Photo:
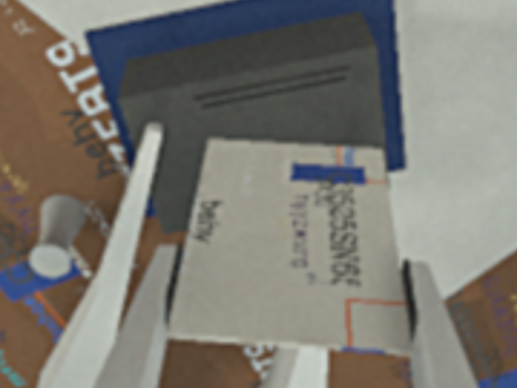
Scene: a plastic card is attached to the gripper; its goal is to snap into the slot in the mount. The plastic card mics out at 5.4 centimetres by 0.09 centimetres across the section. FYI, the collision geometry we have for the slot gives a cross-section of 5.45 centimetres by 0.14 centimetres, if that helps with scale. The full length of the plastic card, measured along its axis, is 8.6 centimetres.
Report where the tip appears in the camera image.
[295, 145]

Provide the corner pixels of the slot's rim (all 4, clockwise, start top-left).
[203, 104], [343, 76], [343, 80], [203, 108]

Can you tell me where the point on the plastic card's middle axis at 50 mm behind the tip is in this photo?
[291, 244]

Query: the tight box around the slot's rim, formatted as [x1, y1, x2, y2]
[203, 76, 343, 108]

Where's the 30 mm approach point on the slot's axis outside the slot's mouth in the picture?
[279, 131]

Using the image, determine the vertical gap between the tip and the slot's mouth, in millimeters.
47.6 mm

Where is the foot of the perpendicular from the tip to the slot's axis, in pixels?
[283, 158]

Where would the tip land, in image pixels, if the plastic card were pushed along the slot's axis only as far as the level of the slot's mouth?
[282, 80]

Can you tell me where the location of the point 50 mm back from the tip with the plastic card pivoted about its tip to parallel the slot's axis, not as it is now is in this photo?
[313, 241]

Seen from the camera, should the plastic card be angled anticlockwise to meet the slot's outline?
Yes

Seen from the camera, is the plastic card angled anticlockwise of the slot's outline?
No

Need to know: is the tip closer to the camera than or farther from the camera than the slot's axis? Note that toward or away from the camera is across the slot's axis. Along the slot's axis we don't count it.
closer

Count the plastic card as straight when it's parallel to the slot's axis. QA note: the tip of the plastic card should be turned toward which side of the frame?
Left

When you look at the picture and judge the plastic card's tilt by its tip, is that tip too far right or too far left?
The tip is too far right.
